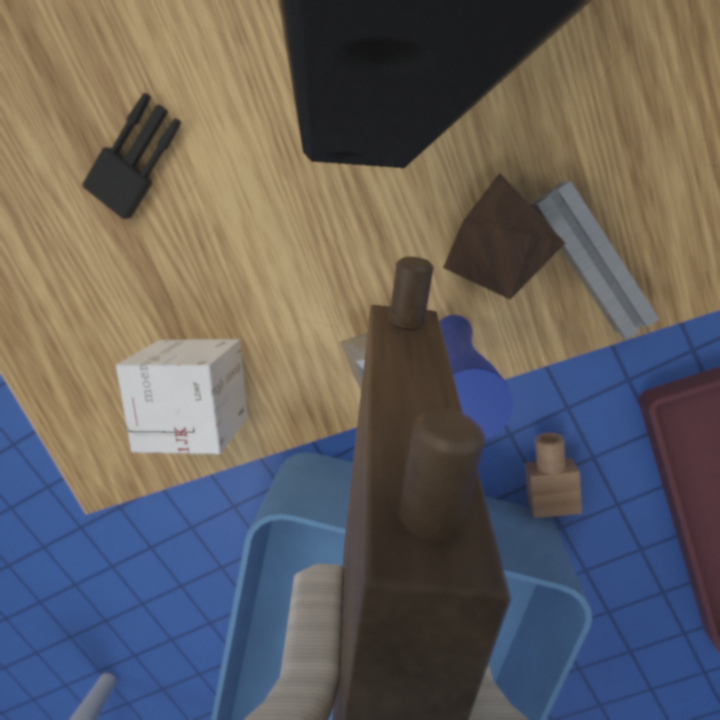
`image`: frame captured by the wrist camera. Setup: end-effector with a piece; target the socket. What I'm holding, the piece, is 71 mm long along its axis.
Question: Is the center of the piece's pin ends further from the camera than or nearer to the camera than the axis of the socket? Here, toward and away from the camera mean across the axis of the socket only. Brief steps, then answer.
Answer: Leading end at (427, 318), socket at (360, 124)
Gap along the axis ≈ 21.2 mm
Pushed straight in, it lands at (443, 125)
Its miss has a component of 3.4 px nearer to the camera
Scale that way ≈ 2.13 px/mm
Offset = 3.4 / 2.13 = 1.6 mm
Answer: Nearer

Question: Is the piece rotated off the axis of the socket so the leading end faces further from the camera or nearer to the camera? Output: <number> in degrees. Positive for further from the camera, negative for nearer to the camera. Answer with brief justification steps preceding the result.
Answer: Leading end at (427, 318)
50 mm back along its center line: (380, 597)
If it were straight, that would be at (397, 680)
The difference has a component of 67.8 px further from the camera
At about 4.79 px/mm, that's 67.8 / 4.79 = 14.2 mm
Its back end leans asin(14.2 / 50) = 16° that way, so its leading end points nearer to the camera
Answer: -16

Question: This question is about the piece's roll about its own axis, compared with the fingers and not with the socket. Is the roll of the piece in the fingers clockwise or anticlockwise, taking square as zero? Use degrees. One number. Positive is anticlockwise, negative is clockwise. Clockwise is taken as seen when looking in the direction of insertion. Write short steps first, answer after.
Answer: Across its leading end, its midline runs from (403, 315) to (451, 320)
Square in the fingers, that would run from (403, 316) to (451, 320)
So it's rolled about 1° anticlockwise
Answer: 1

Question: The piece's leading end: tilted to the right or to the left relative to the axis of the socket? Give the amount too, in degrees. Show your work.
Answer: Leading end at (427, 318)
50 mm back along its center line: (380, 597)
If it were straight, that would be at (397, 680)
The difference has a component of 18.9 px to the left
At about 6.68 px/mm, that's 18.9 / 6.68 = 2.8 mm
Its back end leans asin(2.8 / 50) = 3° that way, so its leading end points to the right
Answer: 3° right

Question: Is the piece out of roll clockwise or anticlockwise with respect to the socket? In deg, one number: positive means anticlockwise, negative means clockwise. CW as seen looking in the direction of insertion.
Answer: 5

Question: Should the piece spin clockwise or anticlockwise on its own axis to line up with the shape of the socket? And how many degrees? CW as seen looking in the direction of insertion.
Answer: 5° clockwise
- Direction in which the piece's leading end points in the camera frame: [0.09, -0.87, -0.48]
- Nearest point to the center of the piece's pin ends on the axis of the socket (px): (350, 311)
